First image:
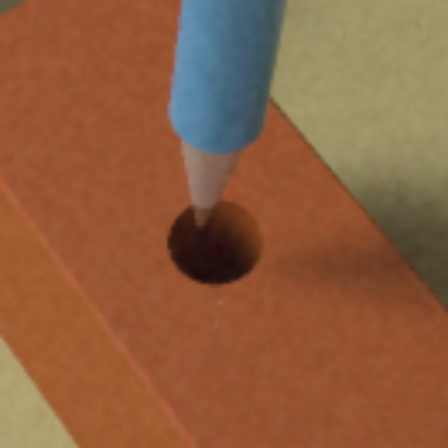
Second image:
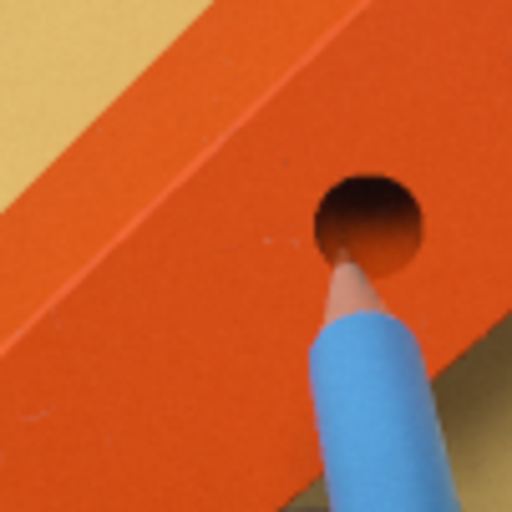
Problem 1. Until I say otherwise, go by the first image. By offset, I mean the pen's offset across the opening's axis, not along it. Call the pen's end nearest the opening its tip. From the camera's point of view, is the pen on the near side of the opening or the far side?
The near side.
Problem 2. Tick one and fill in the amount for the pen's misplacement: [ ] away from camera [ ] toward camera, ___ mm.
Toward camera, 2 mm
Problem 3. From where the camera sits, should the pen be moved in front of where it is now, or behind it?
behind
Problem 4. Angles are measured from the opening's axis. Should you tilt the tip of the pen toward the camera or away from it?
away
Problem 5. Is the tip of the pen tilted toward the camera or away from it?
toward
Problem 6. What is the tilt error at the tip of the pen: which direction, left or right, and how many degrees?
Left, 5°
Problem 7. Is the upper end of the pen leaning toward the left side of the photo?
No
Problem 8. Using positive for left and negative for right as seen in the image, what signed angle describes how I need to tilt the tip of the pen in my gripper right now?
-5°
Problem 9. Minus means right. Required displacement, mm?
-1 mm
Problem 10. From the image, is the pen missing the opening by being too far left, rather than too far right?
Yes
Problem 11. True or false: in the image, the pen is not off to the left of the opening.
False
